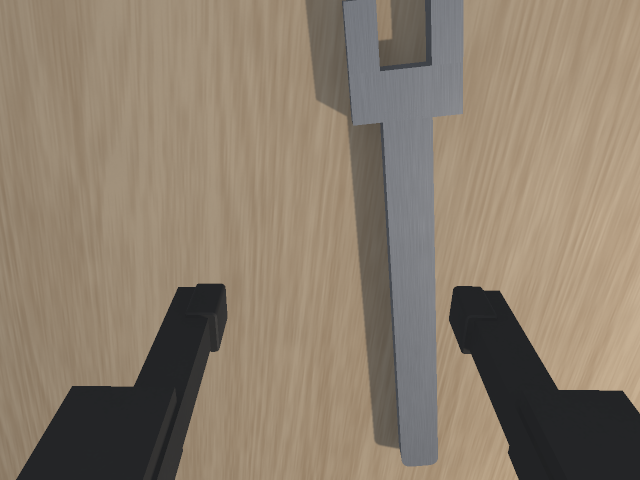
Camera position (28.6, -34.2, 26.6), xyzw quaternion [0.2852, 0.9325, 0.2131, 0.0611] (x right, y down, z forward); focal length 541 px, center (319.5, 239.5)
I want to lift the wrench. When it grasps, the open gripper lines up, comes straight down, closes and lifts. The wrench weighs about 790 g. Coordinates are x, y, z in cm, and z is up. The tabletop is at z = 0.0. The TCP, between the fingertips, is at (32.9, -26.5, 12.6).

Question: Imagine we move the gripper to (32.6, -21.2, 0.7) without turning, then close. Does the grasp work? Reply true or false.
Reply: true

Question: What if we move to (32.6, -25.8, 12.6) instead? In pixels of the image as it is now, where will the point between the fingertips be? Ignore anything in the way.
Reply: (361, 313)

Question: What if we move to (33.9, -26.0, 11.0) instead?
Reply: (322, 302)
